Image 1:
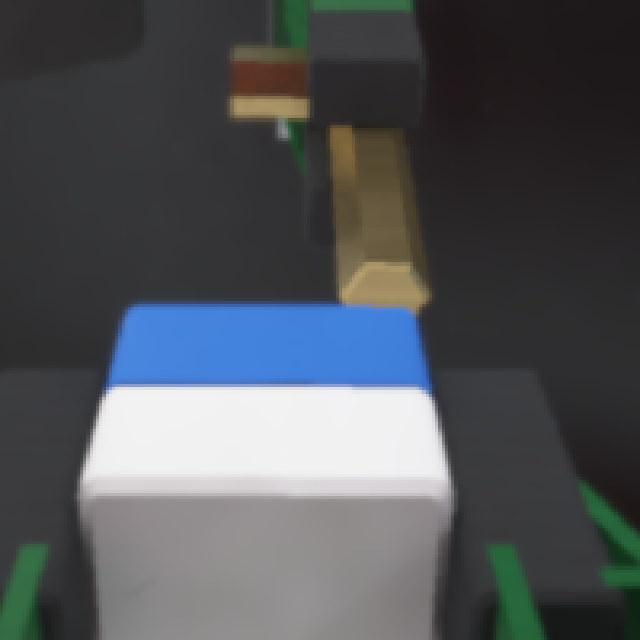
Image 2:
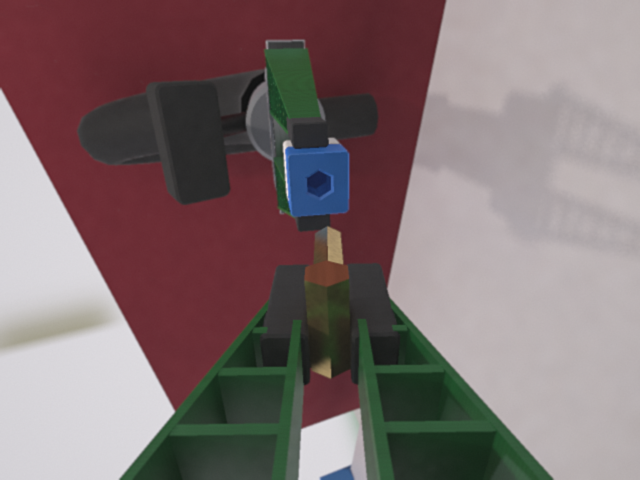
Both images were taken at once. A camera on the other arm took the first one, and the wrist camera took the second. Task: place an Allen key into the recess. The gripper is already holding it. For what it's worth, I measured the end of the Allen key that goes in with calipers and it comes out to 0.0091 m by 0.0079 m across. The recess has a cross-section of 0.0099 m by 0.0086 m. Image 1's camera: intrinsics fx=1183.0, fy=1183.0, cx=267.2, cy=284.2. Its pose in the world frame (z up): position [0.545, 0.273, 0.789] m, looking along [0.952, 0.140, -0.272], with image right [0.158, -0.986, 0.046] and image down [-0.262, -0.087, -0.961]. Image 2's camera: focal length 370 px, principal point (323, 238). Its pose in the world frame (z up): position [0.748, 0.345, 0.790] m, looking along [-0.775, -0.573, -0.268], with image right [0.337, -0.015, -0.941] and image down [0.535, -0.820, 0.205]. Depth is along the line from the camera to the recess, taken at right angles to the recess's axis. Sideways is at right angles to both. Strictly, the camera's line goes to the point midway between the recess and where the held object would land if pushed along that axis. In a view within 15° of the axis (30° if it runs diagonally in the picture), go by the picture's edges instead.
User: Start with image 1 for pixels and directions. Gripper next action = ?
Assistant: Swing the Allen key's back end 9 degrees away from the viewer, pivoting on its tip. Shift the Allen key 11.1 mm to the left. Then push it straight in.
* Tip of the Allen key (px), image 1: (385, 299)
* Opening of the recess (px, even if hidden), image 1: (269, 419)
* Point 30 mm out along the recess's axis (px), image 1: (273, 265)
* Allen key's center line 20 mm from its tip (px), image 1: (373, 194)
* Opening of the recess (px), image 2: (319, 184)
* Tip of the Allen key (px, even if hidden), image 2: (327, 238)
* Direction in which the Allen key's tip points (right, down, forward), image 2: [0.00, -0.44, 0.90]
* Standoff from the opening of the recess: 20.8 mm
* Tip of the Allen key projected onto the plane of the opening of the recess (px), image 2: (318, 214)
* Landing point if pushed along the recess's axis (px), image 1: (404, 413)
